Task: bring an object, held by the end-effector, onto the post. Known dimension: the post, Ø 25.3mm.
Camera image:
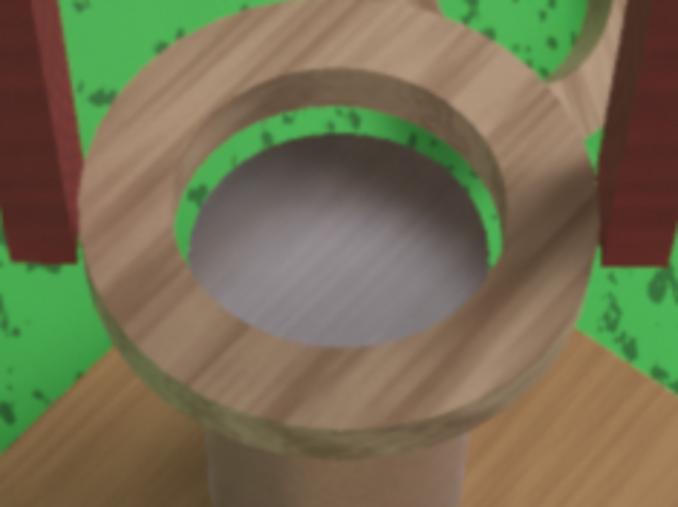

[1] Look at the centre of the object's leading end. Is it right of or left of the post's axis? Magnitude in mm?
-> Left, 0.1 mm

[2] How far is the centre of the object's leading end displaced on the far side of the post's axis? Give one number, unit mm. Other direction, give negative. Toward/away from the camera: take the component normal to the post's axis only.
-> -2.0

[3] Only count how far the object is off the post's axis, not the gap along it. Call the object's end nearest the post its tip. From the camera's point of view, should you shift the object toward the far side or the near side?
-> The far side

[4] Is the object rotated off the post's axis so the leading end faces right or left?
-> Left

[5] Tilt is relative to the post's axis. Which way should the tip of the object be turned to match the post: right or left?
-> Right
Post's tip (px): (338, 253)
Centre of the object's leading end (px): (337, 240)
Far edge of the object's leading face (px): (340, 37)
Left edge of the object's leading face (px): (83, 234)

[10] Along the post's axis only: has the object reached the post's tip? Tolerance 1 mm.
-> No
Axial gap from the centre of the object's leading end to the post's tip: 4.3 mm
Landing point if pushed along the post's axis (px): (336, 272)
